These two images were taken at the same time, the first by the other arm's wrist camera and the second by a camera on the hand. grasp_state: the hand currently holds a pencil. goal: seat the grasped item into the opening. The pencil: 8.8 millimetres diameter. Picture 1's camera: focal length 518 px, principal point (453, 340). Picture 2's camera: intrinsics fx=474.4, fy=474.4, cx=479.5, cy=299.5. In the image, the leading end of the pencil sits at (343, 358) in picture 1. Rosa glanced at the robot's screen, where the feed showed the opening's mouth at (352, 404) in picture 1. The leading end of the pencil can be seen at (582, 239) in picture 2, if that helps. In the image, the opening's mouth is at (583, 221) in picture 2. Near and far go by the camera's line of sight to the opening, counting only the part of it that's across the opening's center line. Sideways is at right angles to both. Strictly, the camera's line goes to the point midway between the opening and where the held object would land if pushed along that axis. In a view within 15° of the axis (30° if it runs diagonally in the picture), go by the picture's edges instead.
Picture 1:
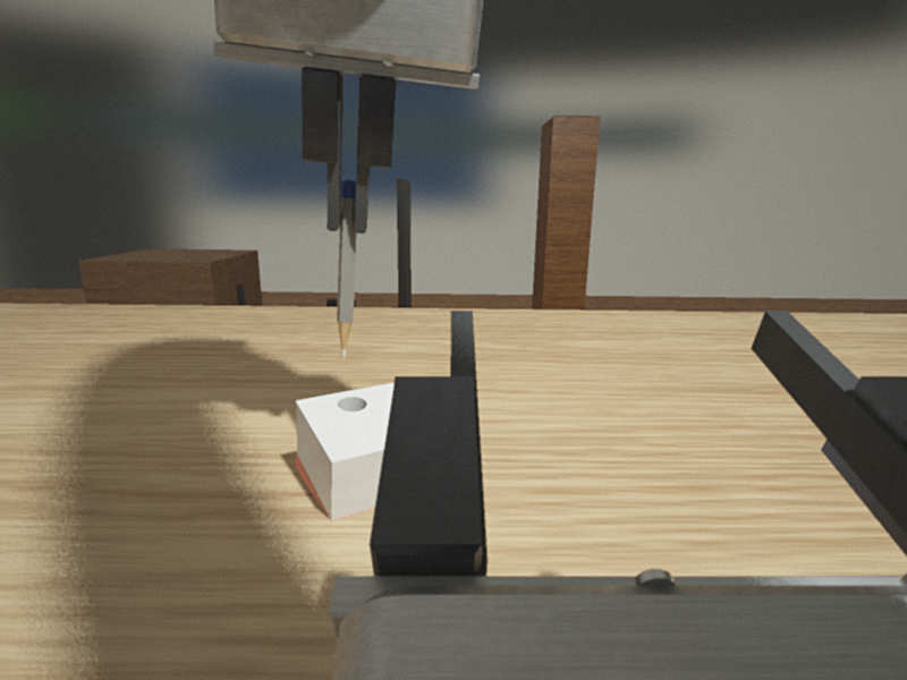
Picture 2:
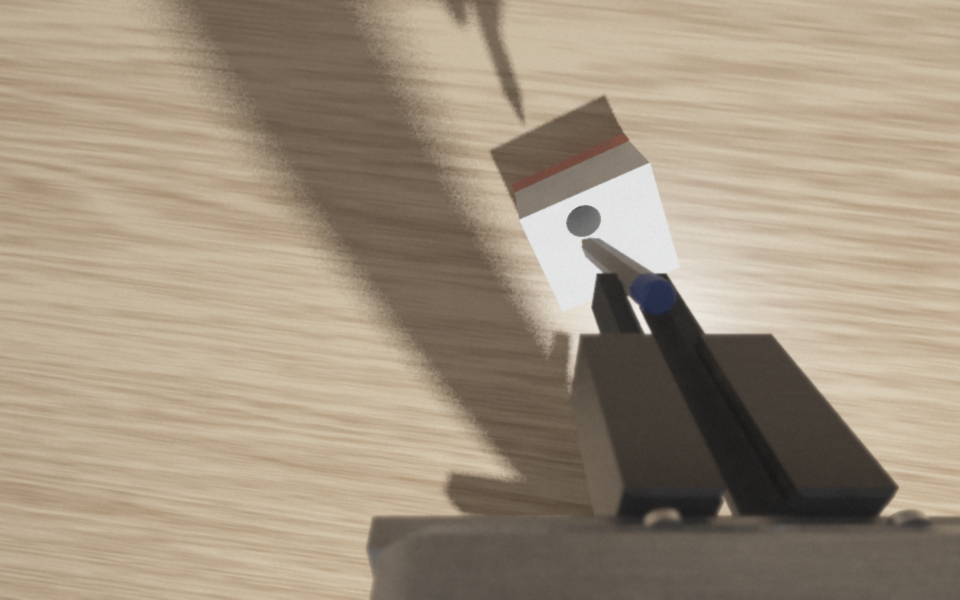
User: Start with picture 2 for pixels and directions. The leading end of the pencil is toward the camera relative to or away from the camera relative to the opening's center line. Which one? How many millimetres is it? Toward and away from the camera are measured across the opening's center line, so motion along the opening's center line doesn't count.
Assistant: toward, 5.6 mm
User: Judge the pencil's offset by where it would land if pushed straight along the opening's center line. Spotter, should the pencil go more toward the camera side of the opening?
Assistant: No
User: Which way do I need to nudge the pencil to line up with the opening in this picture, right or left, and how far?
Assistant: Right, 3.6 mm
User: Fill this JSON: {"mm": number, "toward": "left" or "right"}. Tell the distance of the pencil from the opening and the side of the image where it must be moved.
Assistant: {"mm": 3.6, "toward": "right"}
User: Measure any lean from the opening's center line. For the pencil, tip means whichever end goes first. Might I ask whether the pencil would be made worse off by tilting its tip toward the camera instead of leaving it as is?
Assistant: No
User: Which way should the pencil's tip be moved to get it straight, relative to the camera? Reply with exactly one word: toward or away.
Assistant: toward
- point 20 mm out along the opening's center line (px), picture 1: (353, 372)
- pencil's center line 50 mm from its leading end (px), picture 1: (346, 265)
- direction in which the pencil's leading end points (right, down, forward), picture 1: [-0.06, 0.99, 0.10]
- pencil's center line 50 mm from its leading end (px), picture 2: (612, 262)
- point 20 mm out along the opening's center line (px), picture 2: (591, 240)
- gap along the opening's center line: 26.4 mm
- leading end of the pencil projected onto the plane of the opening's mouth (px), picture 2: (572, 214)
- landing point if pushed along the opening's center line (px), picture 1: (342, 400)
